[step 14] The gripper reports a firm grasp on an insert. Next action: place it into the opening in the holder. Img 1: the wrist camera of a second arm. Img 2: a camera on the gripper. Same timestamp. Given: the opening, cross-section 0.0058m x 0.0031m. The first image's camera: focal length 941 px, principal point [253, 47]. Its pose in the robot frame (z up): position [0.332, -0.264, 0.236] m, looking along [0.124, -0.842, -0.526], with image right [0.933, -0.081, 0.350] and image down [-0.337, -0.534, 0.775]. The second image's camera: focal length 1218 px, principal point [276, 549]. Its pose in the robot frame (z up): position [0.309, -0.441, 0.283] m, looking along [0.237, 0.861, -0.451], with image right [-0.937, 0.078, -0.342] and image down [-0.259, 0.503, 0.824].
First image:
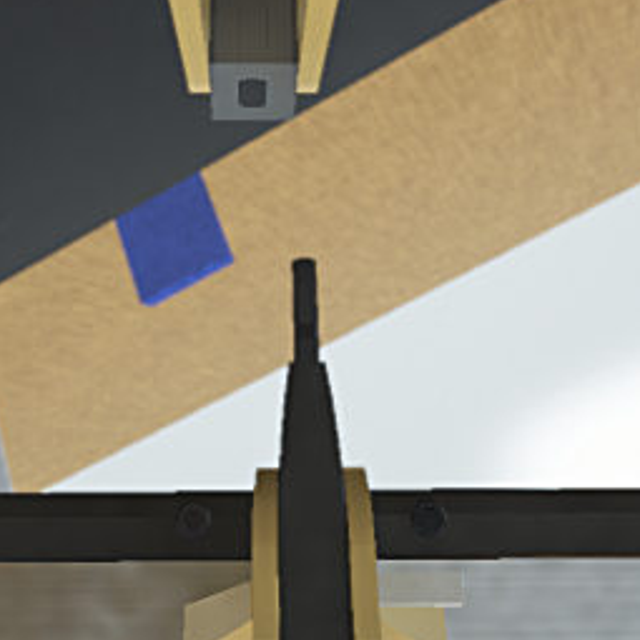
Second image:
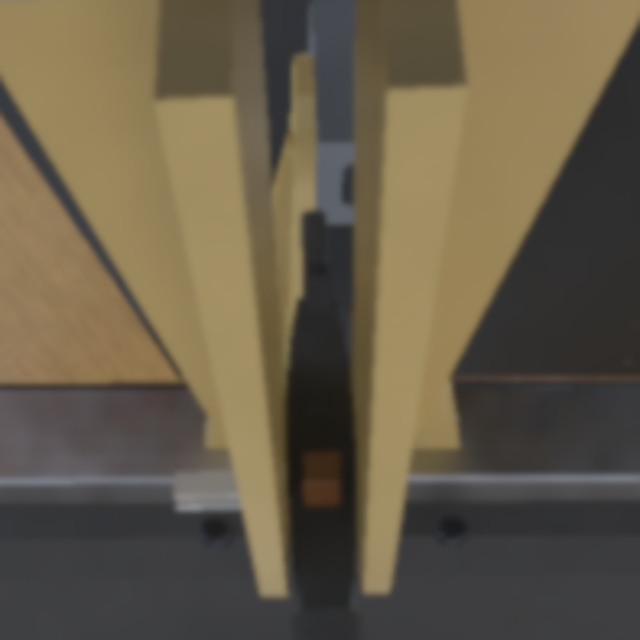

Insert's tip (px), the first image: [304, 267]
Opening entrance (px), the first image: [253, 93]
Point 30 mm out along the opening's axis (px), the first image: [253, 399]
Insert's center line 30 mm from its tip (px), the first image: [315, 610]
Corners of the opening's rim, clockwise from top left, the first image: [238, 79], [268, 79], [268, 107], [238, 107]
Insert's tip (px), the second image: [314, 228]
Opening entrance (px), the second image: [355, 185]
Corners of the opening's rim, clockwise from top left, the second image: [342, 164], [371, 164], [368, 205], [340, 205]
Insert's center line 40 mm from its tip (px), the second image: [325, 611]
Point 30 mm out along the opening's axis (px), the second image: [369, 410]
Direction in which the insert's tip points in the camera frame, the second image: [-0.01, -0.88, 0.47]
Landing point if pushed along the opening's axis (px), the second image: [310, 118]
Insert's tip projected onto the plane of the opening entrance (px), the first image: [300, 133]
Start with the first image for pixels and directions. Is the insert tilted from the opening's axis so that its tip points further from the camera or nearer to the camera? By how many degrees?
Further, 2.3 degrees
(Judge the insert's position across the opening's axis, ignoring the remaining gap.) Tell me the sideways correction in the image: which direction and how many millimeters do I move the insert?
Left, 4.9 mm
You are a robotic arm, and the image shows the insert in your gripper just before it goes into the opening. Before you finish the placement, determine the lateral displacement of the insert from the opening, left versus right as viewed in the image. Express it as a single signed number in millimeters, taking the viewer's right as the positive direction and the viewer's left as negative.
+4.9 mm
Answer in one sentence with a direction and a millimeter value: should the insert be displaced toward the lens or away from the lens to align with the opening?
It should be displaced 9.0 mm toward the lens.
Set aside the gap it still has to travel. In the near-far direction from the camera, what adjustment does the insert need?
Move it nearer the camera.
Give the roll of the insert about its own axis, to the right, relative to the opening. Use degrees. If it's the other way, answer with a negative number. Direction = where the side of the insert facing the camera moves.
-3.0
